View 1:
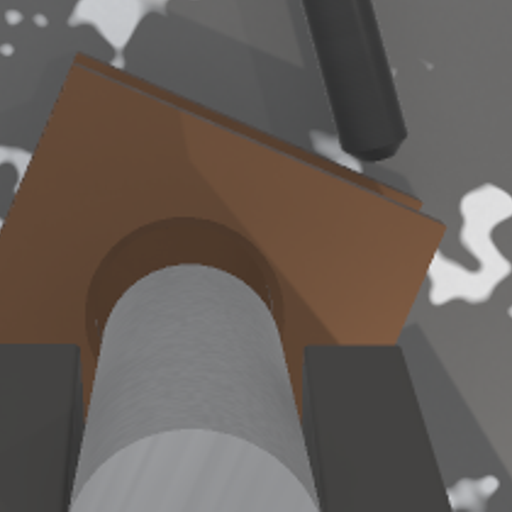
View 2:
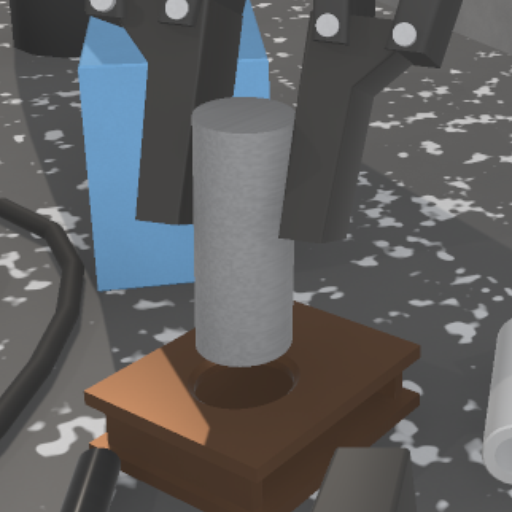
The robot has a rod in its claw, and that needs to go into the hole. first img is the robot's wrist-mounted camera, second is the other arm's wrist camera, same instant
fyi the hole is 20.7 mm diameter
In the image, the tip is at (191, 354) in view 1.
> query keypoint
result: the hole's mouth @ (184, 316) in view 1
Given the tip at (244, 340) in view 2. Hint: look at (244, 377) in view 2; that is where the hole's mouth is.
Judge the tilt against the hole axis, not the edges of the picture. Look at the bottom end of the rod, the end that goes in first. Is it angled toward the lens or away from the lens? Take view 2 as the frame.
away
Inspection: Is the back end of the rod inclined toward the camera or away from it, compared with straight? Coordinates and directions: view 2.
The back end is inclined 2° toward the camera.
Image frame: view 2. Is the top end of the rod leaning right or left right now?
Right
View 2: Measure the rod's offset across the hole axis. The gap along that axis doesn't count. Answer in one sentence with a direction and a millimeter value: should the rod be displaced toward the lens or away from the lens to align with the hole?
It should be displaced 1.8 mm toward the lens.
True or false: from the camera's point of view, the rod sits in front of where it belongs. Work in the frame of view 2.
False
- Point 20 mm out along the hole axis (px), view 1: (194, 374)
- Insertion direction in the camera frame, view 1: [0.02, -0.02, 1.00]
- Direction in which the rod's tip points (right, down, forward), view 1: [0.07, 0.00, 1.00]
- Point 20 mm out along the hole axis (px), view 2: (240, 294)
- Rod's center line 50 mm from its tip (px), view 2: (244, 121)
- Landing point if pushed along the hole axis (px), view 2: (245, 372)
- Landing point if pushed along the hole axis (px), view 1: (187, 331)
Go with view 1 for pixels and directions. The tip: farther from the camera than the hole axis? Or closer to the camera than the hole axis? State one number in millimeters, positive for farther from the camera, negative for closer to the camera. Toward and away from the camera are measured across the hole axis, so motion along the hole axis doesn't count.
1.9
